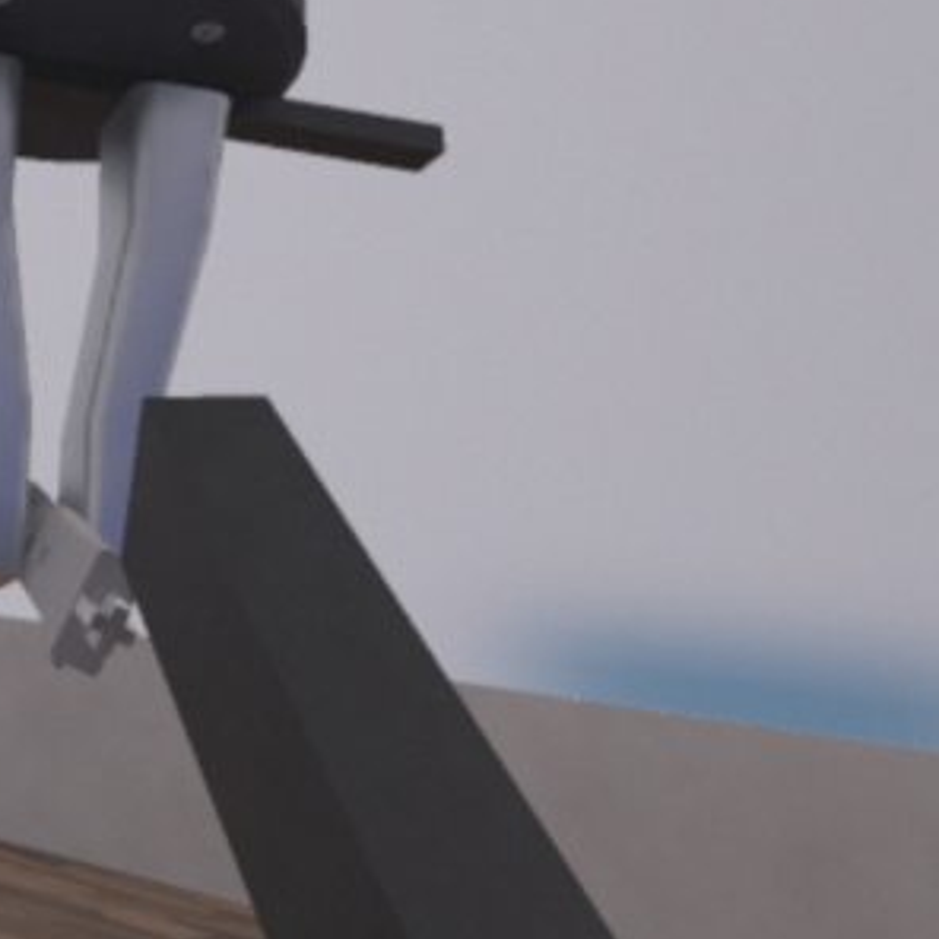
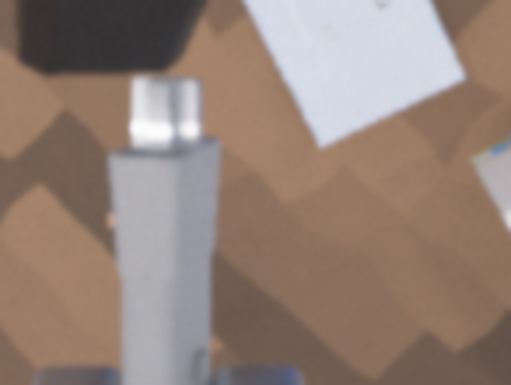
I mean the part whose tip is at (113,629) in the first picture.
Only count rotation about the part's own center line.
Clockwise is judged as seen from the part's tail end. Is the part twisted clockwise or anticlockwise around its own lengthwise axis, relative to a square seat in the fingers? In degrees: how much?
18° anticlockwise

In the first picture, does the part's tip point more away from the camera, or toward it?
toward

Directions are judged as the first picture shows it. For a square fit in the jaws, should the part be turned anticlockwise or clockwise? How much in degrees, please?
18° anticlockwise

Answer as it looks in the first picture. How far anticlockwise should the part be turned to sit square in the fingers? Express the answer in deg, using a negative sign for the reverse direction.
18
